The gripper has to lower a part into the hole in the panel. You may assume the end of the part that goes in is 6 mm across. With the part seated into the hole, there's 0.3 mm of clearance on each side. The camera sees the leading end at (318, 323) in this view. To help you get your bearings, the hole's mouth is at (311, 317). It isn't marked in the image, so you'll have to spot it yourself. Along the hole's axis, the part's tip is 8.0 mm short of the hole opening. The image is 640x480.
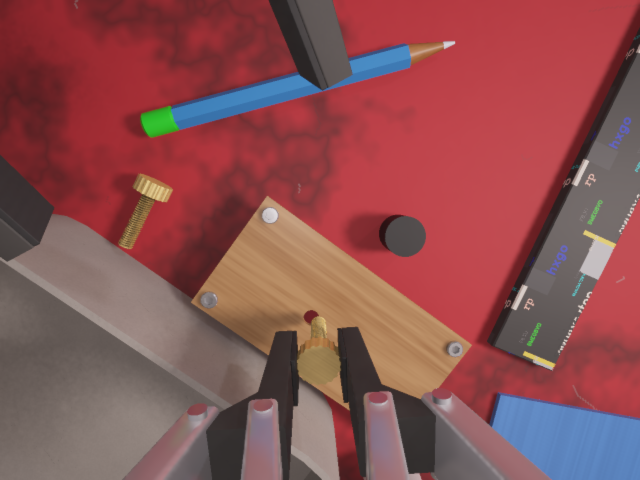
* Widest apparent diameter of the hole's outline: 16 px
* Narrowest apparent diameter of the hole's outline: 15 px
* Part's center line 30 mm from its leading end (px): (318, 365)
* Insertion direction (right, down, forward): [-0.04, -0.11, 0.99]
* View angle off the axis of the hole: 17 degrees
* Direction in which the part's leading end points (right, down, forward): [-0.02, -0.26, 0.97]
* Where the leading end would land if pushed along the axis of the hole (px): (318, 317)
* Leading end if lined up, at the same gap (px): (311, 323)
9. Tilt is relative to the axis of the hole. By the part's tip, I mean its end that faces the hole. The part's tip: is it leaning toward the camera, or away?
toward
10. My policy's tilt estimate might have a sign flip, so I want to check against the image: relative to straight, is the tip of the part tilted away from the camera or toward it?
The tip is tilted toward the camera.
